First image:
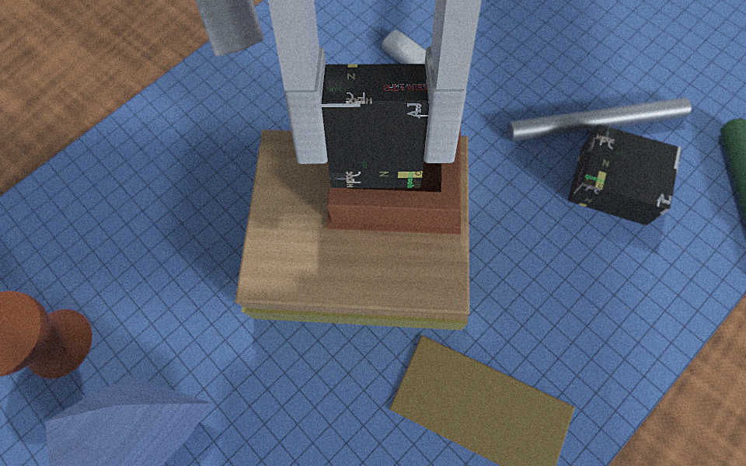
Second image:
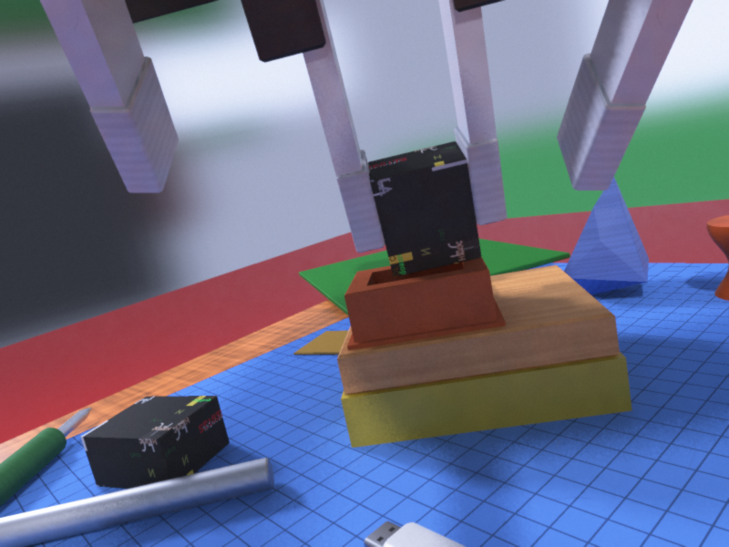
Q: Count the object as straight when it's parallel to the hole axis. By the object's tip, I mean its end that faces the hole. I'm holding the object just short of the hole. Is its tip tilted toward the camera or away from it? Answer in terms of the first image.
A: Toward the camera.
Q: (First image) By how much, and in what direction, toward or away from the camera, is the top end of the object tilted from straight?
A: 18° away from the camera
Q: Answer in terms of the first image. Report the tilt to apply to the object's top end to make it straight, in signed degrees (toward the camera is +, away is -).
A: +18°
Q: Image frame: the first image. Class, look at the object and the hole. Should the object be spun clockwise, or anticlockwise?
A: clockwise
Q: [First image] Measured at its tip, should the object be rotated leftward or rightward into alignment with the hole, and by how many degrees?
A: Rightward, 2°
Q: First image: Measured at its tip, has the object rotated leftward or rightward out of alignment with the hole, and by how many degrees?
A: Leftward, 2°
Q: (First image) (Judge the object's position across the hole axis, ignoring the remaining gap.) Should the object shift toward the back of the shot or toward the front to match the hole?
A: Toward the back
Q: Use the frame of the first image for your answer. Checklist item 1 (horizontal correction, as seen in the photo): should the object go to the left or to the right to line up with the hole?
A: Right
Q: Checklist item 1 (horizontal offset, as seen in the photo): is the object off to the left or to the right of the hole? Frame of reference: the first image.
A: Left
